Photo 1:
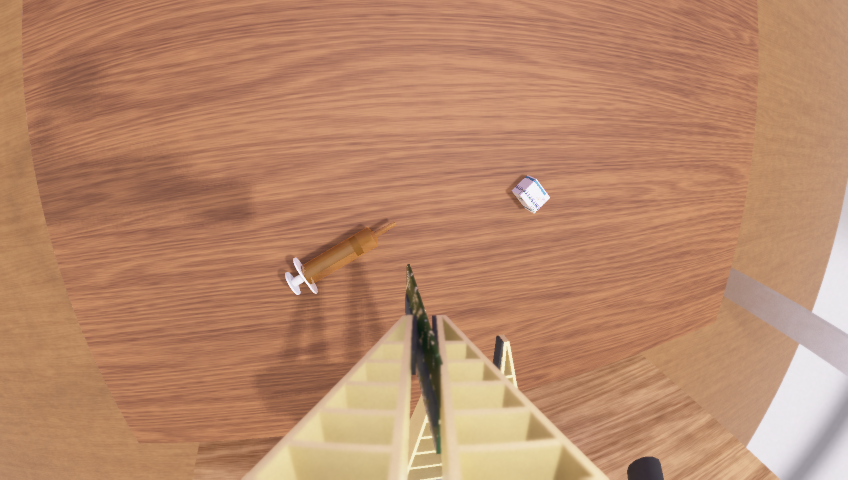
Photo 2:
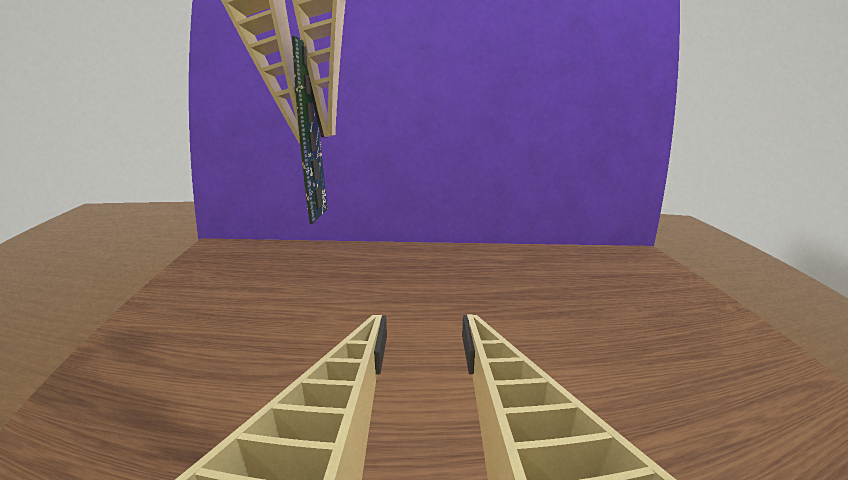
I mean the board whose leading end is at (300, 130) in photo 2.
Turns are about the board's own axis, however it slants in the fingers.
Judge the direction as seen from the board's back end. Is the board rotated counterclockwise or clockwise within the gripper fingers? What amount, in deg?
Counterclockwise, 8.8°
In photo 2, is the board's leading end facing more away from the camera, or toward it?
Toward
